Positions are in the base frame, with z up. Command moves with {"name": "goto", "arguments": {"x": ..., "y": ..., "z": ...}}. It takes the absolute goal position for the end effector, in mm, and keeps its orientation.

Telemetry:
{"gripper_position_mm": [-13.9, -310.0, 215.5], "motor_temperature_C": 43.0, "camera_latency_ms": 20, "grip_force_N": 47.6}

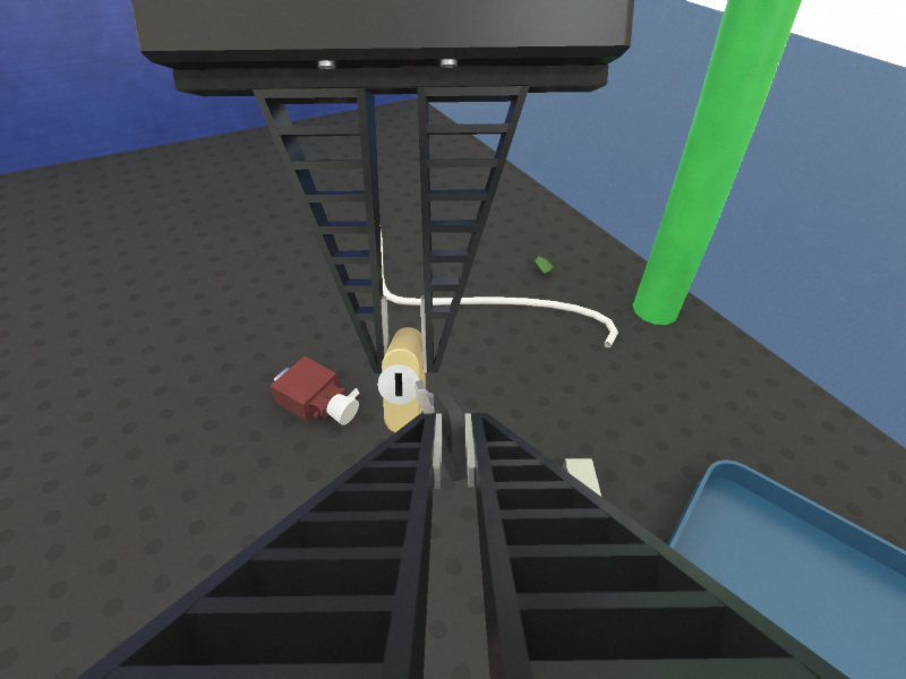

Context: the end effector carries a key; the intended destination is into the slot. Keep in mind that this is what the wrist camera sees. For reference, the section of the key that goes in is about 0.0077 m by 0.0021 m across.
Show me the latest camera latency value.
20 ms
